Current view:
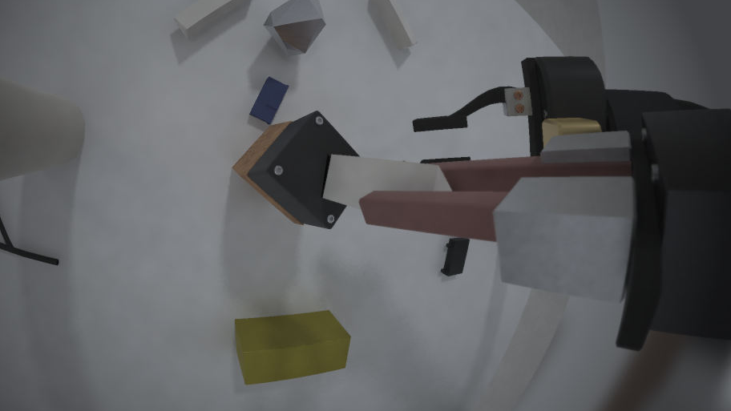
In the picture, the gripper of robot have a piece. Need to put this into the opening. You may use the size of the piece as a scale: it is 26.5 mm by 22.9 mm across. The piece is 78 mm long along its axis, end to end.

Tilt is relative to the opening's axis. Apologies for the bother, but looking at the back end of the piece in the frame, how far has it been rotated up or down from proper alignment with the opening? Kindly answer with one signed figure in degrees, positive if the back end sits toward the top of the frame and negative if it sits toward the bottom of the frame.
-9°
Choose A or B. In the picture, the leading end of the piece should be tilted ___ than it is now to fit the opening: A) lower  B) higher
A
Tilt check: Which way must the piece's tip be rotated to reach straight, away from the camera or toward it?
The tip must be rotated 2° away from the camera.
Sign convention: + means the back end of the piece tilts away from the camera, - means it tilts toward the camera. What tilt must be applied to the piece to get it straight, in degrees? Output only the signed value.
-2
